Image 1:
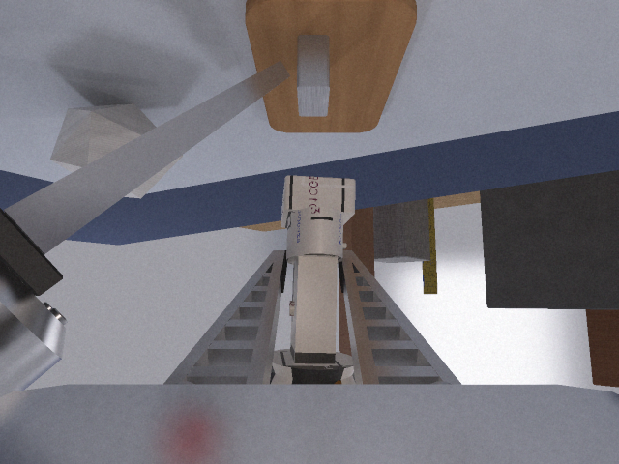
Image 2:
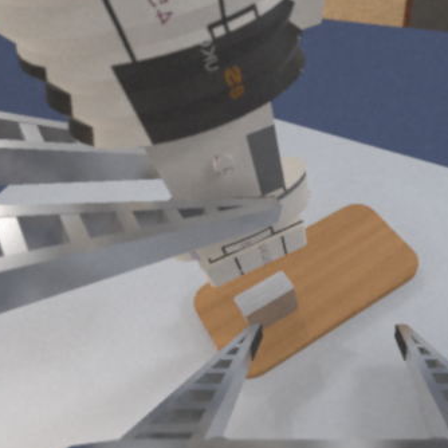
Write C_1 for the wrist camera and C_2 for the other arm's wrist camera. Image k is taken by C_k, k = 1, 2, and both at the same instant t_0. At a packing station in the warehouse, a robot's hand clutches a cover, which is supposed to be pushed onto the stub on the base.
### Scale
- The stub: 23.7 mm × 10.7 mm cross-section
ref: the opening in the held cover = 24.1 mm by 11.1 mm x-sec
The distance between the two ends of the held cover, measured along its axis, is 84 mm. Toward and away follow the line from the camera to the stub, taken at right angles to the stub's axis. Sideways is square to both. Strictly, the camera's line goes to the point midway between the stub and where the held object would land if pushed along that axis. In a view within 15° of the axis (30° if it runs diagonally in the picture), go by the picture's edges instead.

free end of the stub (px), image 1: (313, 102)
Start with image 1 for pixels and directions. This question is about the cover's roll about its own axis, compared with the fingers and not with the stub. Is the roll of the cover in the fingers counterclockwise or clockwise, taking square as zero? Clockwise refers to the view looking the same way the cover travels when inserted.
clockwise
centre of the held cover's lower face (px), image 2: (249, 243)
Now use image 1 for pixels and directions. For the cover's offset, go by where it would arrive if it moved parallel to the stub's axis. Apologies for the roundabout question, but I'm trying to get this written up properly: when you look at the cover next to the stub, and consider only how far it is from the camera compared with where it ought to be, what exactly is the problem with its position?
It's too far from the camera
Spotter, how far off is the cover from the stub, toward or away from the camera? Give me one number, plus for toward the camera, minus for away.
-1.5 mm
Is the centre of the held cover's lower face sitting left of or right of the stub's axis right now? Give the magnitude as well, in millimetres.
right, 0.7 mm
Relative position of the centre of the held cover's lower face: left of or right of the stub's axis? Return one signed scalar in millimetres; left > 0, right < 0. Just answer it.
-0.7
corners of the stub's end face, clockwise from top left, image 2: (232, 298), (281, 270), (294, 287), (245, 316)
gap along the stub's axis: 31.3 mm
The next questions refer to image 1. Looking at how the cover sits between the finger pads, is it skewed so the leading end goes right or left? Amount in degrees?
right, 2°
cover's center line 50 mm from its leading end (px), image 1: (311, 340)
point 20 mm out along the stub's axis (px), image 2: (253, 265)
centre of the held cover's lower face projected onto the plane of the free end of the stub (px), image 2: (266, 289)
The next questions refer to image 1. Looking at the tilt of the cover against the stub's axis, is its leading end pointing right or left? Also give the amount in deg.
right, 2°
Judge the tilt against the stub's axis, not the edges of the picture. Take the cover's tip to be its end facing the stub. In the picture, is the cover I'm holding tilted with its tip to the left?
No
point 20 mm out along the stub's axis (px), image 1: (313, 157)
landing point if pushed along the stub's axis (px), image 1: (315, 104)
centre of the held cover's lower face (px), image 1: (315, 190)
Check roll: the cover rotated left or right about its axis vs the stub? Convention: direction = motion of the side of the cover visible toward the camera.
right
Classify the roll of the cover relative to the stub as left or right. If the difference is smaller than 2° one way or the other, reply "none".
right
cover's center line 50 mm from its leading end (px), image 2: (200, 110)
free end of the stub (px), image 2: (264, 292)
